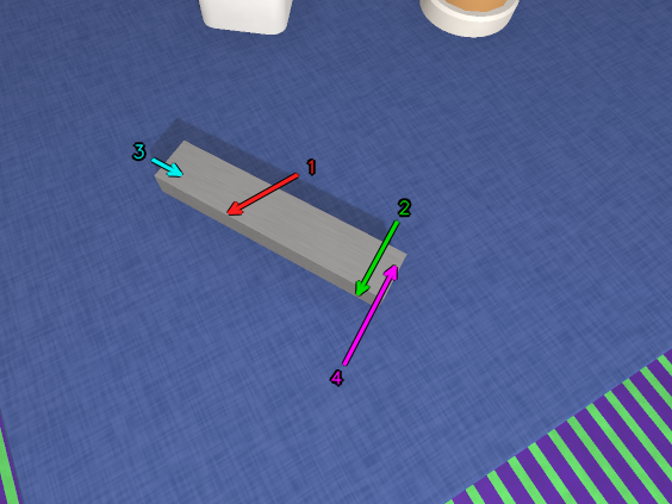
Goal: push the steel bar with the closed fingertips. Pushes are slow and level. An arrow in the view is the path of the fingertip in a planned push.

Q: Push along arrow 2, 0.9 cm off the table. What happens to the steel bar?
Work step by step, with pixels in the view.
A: The push goes from [396, 222] to [358, 293].
In the view, it goes mostly down.
The center of mass is at [276, 220].
The push's line passes right of the center of mass.
Pushing down, right of the center of mass, turns it clockwise.
Answer: It slides, and turns clockwise by about 20° (seen from above).
